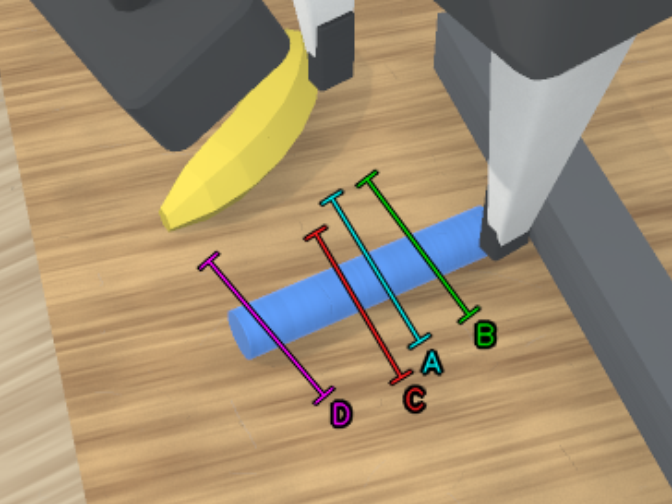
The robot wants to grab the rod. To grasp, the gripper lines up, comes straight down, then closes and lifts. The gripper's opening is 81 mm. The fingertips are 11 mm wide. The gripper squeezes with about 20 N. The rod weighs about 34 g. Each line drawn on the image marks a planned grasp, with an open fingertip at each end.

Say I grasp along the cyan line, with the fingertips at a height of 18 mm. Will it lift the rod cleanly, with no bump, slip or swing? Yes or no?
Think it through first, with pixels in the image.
Open fingertips: (331, 197) and (419, 341)
Way in: clear.
The fingers overlap it by 2 mm from their tips.
They meet a corner or a slope.
That's too steep for friction to hold.
Answer: No
